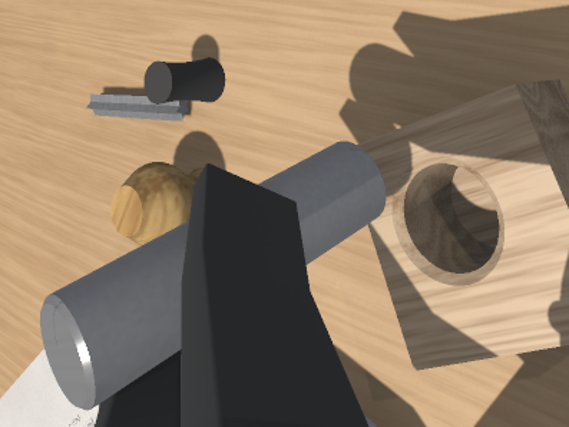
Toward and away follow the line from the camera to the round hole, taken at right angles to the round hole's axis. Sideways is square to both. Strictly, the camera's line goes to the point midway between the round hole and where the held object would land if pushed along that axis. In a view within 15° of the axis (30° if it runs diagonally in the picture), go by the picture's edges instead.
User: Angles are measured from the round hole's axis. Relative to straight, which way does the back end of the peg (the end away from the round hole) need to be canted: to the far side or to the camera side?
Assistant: Camera side
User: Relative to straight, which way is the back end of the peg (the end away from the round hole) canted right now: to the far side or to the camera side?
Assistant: Far side
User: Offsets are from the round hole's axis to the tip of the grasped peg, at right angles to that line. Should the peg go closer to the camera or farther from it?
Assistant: Closer
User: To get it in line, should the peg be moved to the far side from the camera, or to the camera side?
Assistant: To the camera side, 11.0 mm.
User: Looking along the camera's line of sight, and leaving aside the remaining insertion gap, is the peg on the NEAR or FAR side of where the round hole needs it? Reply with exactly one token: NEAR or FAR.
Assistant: FAR
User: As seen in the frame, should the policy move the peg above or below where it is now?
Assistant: Below
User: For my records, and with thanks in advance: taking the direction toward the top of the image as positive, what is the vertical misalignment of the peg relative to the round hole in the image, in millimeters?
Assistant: +12.7 mm
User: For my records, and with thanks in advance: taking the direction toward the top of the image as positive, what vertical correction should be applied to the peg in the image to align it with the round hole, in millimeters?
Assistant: -12.7 mm
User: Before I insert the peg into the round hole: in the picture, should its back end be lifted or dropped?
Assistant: Lifted
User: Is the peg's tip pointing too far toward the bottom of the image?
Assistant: No
